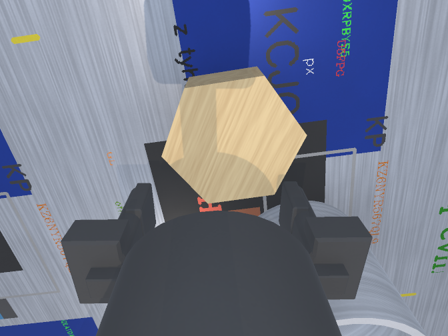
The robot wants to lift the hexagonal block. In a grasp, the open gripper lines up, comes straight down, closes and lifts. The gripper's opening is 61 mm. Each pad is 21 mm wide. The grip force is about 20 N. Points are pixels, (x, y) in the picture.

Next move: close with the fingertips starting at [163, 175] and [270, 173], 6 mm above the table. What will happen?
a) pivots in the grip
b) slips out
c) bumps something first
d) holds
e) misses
c
